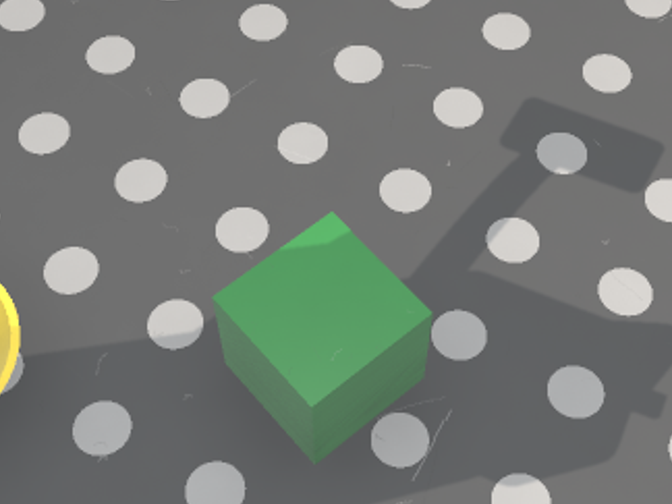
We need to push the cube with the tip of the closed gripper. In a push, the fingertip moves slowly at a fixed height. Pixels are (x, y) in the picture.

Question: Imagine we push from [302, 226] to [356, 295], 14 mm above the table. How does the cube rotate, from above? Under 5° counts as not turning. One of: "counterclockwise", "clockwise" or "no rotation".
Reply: clockwise
